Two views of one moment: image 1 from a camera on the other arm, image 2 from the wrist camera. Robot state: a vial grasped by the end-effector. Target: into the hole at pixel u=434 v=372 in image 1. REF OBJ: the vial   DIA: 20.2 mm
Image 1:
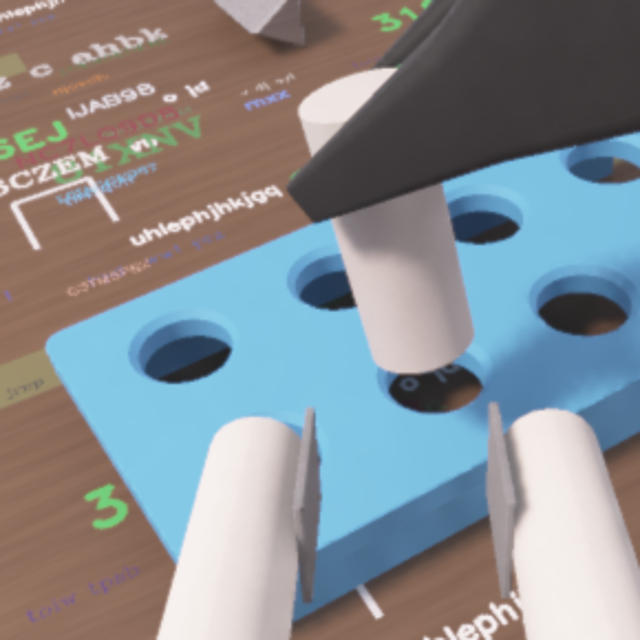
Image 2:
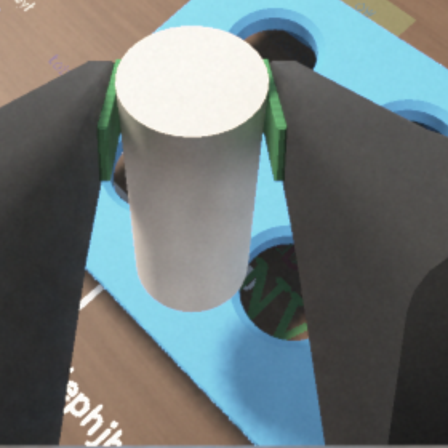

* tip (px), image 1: [423, 346]
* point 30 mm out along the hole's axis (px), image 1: [430, 261]
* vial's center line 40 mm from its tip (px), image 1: [372, 146]
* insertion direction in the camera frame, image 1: [0.06, 0.61, 0.79]
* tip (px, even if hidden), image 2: [192, 262]
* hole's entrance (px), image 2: [290, 284]
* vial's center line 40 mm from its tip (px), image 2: [192, 120]
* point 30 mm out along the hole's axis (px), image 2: [291, 235]
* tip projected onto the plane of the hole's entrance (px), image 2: [205, 297]
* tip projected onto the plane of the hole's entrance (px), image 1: [428, 432]
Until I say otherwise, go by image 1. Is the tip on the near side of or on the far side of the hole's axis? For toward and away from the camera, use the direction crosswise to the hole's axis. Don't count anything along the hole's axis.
near side
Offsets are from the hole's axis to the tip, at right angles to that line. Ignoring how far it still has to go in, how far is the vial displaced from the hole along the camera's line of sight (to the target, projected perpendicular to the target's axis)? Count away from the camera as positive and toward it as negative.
-18.2 mm
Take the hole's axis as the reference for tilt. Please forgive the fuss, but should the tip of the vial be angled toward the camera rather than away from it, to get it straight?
No
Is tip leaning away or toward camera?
toward
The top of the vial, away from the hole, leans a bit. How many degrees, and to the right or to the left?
10.0° to the left
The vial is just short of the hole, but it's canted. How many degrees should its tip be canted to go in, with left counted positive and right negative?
+10.0°
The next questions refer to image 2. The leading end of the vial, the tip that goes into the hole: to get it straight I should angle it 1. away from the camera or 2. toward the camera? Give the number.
1
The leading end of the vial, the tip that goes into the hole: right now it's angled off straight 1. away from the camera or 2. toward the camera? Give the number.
2
